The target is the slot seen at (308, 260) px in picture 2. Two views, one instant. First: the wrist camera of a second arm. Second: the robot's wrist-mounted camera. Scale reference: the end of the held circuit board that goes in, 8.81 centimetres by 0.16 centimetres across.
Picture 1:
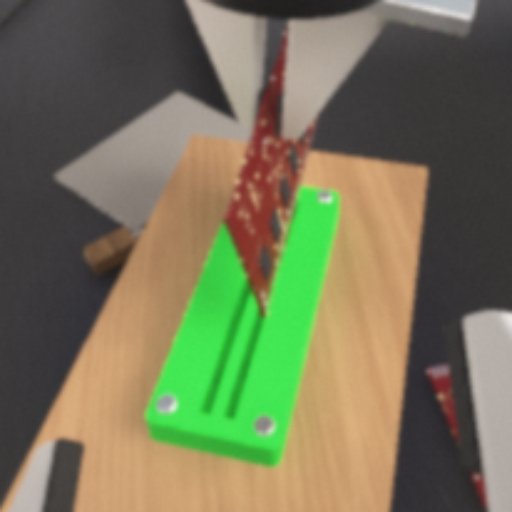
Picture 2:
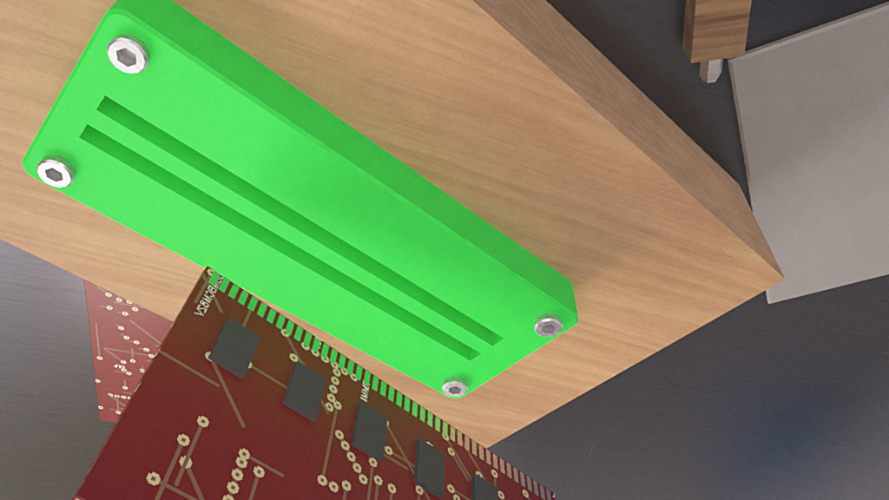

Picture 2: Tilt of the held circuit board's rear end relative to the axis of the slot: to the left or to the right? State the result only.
Left

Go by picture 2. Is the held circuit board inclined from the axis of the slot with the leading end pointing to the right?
Yes

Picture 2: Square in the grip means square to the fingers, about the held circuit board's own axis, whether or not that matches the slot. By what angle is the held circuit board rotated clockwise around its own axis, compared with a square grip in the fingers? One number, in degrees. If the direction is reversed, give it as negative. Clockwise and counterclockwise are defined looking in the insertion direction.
-8

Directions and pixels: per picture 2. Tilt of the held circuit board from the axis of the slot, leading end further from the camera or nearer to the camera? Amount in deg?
Further, 12 deg

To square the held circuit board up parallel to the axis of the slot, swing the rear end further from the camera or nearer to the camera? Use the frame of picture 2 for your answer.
Further

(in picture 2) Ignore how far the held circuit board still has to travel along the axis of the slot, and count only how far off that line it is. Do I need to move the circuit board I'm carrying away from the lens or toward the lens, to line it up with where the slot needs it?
I need to move it toward the lens.

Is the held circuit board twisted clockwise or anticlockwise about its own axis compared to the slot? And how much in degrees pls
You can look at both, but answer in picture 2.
0 deg
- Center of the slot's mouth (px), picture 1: (266, 294)
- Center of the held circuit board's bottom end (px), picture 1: (293, 204)
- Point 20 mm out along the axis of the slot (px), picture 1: (265, 253)
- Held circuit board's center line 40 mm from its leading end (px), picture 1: (269, 125)
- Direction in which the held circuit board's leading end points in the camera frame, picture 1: [0.20, 0.75, 0.63]
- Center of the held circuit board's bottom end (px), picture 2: (397, 393)
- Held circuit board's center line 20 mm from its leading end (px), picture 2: (389, 473)
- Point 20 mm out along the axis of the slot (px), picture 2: (290, 340)
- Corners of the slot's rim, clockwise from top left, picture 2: (89, 124), (480, 353), (469, 360), (80, 138)
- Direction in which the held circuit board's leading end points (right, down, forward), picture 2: [0.01, -0.52, 0.86]
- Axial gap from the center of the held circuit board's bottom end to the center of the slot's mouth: 17 mm
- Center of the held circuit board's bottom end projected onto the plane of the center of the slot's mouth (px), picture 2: (402, 328)
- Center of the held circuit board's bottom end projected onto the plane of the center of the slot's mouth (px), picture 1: (294, 237)

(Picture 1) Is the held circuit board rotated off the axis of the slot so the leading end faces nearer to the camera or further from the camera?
Further

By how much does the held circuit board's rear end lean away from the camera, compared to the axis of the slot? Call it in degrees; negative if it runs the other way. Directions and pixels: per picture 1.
-5
